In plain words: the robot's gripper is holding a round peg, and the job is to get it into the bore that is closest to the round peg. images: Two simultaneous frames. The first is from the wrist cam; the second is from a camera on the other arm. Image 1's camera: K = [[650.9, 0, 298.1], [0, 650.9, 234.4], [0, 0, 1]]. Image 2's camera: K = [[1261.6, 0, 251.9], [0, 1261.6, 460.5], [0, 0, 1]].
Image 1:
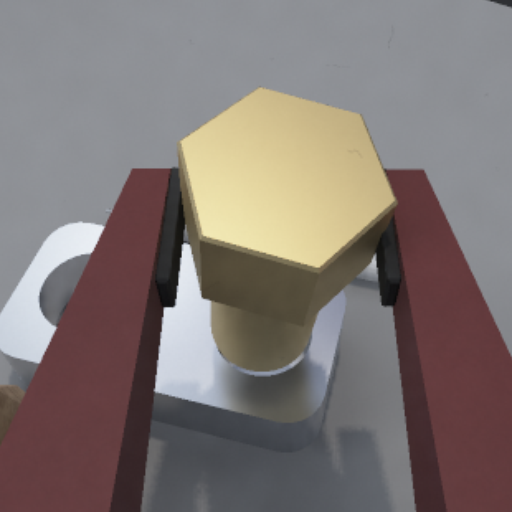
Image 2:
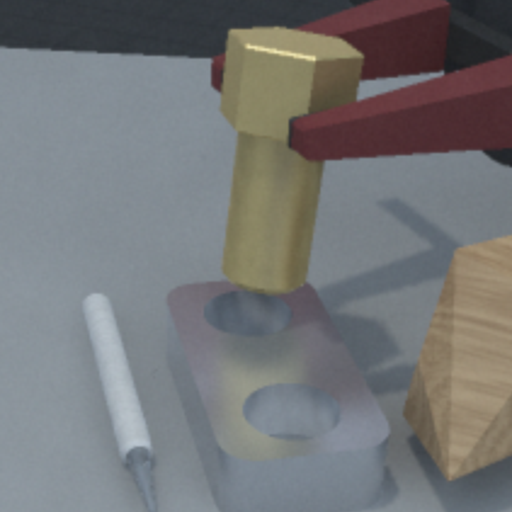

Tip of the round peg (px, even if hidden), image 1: (260, 326)
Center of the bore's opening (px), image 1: (263, 330)
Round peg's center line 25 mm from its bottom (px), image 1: (269, 275)
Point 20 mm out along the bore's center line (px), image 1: (261, 282)
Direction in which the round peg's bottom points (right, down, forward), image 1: [-0.11, 0.49, 0.86]
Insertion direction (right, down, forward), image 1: [-0.02, 0.61, 0.79]
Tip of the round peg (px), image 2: (262, 280)
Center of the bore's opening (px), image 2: (247, 312)
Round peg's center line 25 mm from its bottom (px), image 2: (276, 183)
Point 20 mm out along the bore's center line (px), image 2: (250, 242)
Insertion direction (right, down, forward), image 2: [-0.04, 0.79, 0.61]
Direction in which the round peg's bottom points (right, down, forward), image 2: [-0.12, 0.87, 0.49]
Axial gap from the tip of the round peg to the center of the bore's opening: 8.5 mm
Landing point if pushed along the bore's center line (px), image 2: (261, 310)
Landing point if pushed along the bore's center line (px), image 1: (261, 345)

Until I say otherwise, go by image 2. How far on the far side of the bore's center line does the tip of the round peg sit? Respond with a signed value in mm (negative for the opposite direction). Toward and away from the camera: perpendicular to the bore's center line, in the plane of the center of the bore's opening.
1.5

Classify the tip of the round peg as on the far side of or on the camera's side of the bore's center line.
Far side

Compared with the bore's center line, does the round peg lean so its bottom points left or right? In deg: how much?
Left, 5°

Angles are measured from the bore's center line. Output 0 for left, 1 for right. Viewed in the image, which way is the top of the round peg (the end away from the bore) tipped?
1

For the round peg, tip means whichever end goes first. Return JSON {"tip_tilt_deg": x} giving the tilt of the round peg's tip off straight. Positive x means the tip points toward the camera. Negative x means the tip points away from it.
{"tip_tilt_deg": 8}

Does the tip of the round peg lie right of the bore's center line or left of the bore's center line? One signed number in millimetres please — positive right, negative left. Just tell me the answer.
3.4

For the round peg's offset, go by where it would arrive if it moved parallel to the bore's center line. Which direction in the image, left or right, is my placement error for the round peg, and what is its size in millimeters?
Right, 3.4 mm

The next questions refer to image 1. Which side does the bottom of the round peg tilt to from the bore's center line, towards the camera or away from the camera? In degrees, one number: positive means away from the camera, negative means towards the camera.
9

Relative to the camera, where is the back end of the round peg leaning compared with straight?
Toward the camera

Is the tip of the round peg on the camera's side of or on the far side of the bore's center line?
Camera's side

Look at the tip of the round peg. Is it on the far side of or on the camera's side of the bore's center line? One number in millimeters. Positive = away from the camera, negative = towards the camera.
-3.7
